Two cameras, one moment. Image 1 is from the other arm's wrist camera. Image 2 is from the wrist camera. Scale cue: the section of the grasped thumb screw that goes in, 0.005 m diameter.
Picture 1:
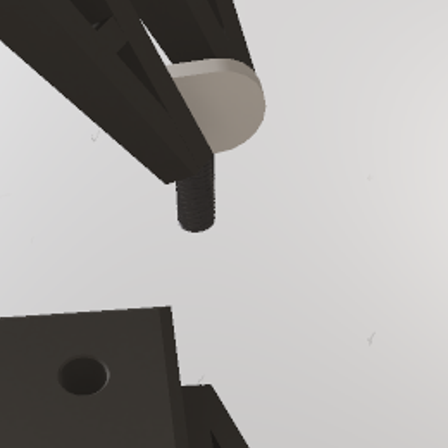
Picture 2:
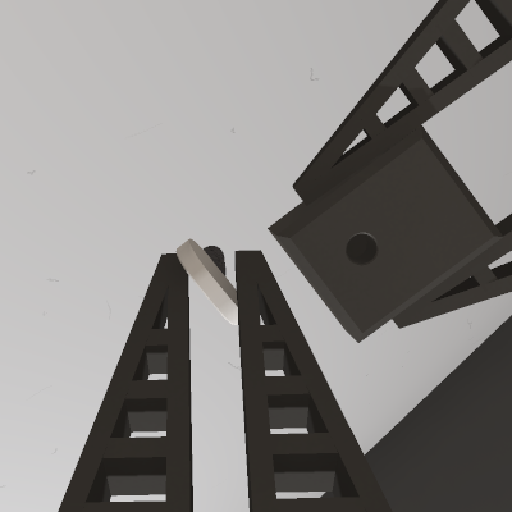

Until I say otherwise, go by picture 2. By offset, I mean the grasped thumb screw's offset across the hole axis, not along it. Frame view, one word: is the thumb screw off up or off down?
down

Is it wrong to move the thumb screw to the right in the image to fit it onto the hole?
No

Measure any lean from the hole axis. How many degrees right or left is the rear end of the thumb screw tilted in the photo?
3° left.

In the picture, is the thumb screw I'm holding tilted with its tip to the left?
No

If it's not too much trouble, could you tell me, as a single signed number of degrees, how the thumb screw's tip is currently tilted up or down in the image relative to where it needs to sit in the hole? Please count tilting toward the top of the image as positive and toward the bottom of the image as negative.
+6°

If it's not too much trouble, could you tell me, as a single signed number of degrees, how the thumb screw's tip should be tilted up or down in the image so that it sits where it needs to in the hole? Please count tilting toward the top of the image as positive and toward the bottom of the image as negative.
-6°

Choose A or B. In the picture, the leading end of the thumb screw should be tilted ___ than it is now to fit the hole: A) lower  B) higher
A
